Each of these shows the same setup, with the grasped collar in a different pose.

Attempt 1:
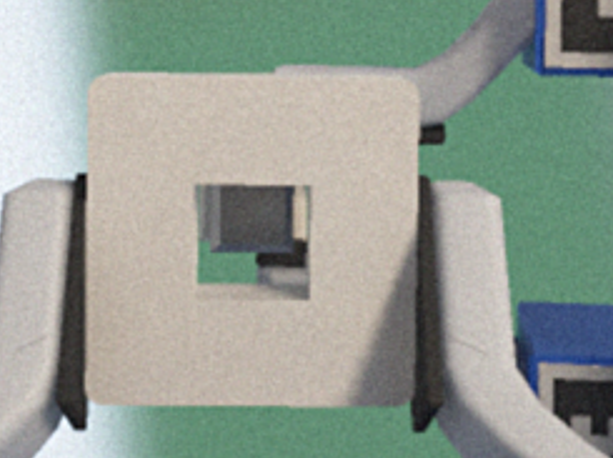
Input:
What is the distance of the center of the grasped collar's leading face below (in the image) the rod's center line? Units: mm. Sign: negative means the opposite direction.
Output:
0.0
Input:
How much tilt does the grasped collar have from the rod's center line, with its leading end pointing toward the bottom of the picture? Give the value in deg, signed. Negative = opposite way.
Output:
0
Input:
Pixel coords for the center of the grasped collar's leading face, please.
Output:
(252, 229)
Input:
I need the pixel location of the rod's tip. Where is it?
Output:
(252, 212)
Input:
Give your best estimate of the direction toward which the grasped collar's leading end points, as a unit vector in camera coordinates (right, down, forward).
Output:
[-0.03, -0.04, 1.00]

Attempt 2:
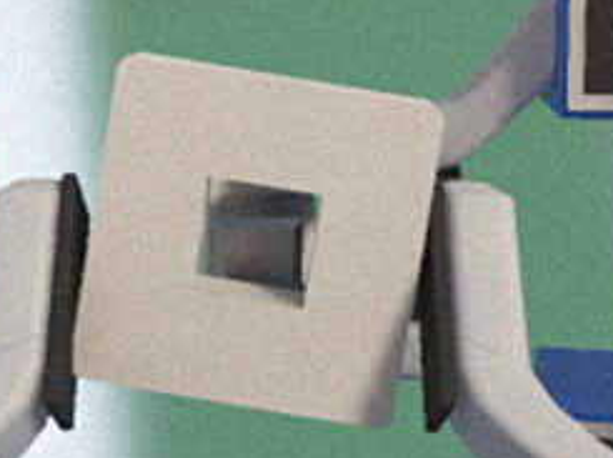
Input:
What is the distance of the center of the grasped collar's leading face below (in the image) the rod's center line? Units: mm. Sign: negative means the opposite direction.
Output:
-4.0
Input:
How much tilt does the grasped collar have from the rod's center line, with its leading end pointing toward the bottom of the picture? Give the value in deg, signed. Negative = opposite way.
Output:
0
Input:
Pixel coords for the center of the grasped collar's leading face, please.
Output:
(258, 229)
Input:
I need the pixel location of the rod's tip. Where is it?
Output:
(259, 263)
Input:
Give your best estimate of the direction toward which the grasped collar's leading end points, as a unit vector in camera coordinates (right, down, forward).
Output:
[0.01, -0.03, 1.00]

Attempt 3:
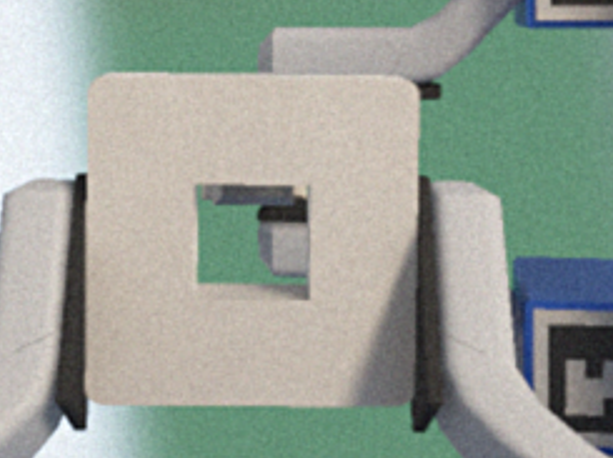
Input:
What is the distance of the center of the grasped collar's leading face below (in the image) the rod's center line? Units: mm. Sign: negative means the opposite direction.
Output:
+4.6
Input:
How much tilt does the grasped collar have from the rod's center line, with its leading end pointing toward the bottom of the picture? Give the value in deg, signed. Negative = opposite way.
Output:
0
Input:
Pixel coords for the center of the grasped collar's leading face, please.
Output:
(252, 229)
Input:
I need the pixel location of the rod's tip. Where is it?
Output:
(253, 165)
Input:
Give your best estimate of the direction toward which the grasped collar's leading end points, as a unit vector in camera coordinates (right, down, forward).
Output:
[-0.03, -0.04, 1.00]

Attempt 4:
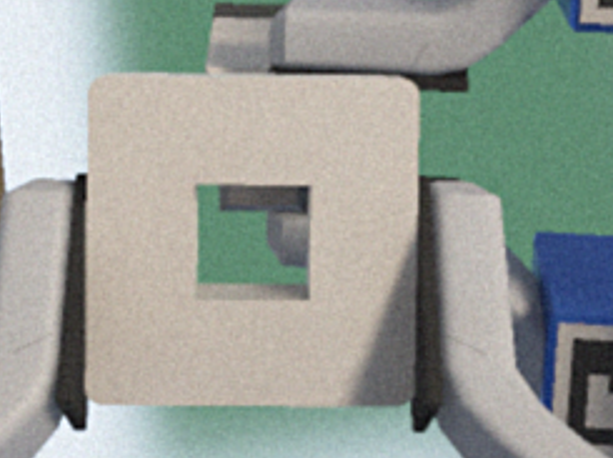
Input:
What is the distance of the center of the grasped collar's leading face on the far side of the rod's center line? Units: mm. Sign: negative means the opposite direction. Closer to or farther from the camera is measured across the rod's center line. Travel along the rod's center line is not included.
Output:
+4.5
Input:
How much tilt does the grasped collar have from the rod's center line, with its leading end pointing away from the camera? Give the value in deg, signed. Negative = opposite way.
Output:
+11
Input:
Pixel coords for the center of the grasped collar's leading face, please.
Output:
(252, 229)
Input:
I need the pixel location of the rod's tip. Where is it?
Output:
(263, 173)
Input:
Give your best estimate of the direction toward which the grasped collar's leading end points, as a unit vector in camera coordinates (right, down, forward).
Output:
[-0.03, -0.04, 1.00]

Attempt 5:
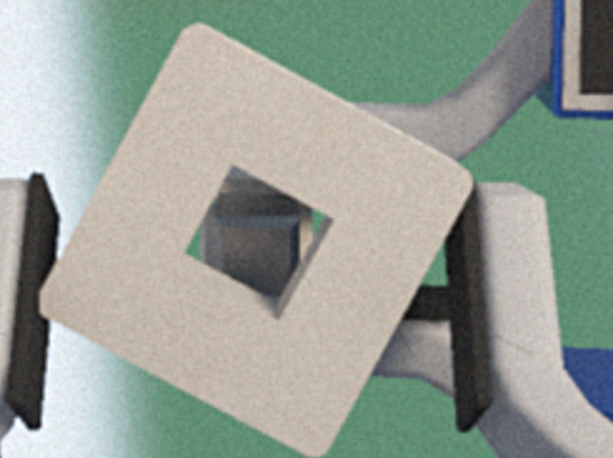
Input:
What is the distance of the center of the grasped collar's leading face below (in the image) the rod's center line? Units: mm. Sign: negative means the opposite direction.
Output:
-4.0
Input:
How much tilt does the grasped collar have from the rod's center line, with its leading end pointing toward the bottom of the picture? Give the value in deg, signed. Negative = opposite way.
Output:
0
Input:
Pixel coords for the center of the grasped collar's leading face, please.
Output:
(255, 229)
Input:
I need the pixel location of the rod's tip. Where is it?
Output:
(256, 261)
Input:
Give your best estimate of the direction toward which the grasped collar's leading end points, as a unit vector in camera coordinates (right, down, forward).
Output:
[-0.03, -0.04, 1.00]

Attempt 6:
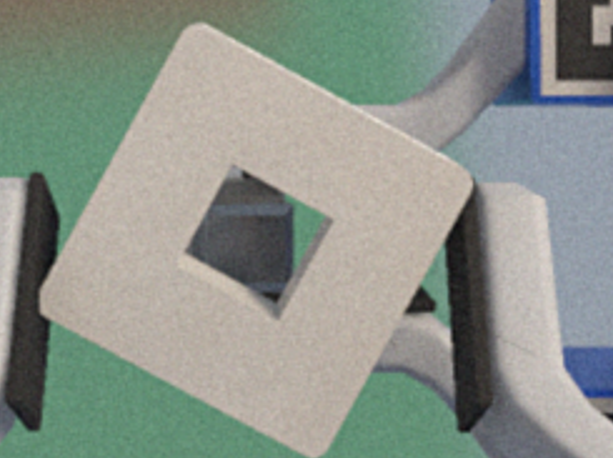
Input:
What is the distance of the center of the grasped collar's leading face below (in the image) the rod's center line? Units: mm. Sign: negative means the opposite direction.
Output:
-2.4
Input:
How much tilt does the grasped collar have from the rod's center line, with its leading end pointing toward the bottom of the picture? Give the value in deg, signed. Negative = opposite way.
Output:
-5
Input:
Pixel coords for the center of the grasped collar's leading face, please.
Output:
(255, 229)
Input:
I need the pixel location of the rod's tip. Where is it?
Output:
(252, 249)
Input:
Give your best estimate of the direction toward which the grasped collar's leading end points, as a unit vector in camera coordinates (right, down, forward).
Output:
[-0.03, -0.04, 1.00]

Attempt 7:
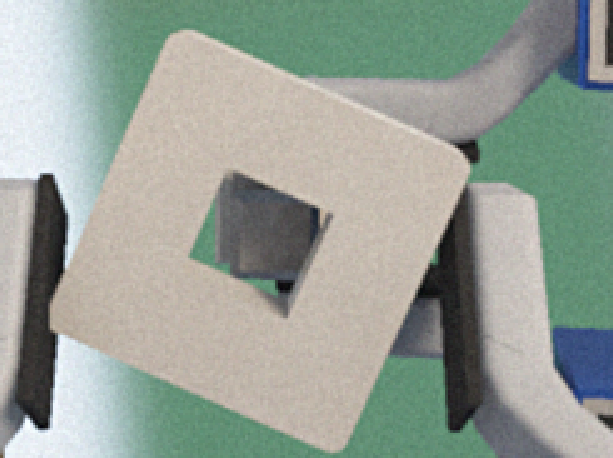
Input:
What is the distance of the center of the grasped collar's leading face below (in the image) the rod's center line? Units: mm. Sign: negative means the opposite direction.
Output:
-1.0
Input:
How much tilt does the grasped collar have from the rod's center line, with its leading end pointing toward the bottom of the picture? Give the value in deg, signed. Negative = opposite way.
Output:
-1
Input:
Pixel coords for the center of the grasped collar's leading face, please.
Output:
(259, 229)
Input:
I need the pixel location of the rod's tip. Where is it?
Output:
(275, 237)
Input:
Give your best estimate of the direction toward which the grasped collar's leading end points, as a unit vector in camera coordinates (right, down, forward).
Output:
[0.01, -0.05, 1.00]

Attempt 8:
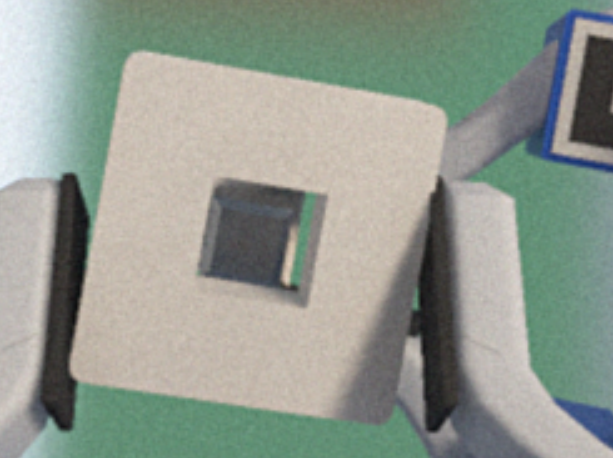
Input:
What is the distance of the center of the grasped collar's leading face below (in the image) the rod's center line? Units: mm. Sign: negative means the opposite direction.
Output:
-3.2
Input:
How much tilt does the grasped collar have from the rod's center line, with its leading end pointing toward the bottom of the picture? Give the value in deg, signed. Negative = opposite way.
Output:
-3
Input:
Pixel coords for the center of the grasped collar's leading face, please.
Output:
(254, 229)
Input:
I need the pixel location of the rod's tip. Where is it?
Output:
(246, 244)
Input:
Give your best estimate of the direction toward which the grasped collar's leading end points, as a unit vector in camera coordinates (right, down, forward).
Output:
[-0.12, -0.03, 0.99]
